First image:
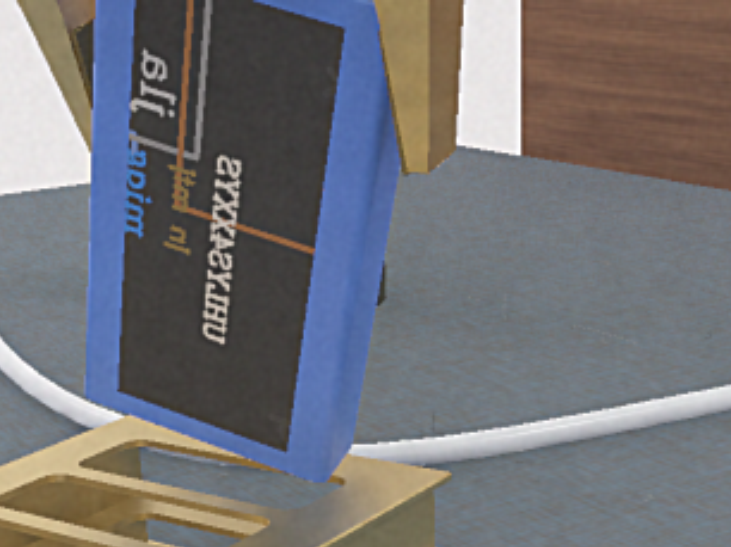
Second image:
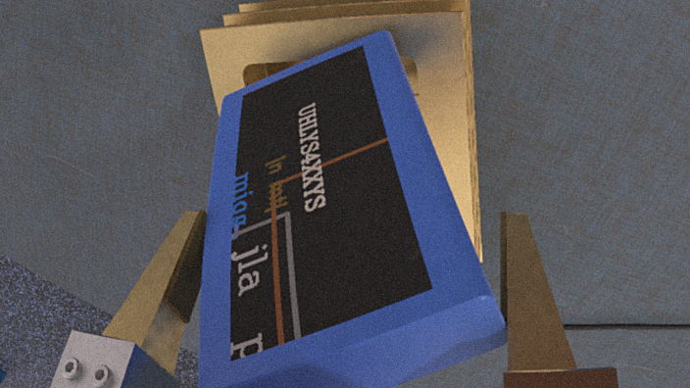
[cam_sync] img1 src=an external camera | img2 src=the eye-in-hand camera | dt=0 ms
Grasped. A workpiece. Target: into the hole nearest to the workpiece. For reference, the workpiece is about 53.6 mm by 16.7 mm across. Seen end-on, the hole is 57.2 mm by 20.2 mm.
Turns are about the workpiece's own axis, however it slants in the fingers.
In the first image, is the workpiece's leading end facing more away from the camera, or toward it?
Away

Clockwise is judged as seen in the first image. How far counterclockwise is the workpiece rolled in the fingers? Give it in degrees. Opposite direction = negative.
+11

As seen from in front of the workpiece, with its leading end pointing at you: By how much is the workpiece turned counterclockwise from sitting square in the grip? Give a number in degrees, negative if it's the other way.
-11

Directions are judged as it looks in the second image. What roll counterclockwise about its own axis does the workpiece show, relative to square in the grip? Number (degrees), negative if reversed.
+11
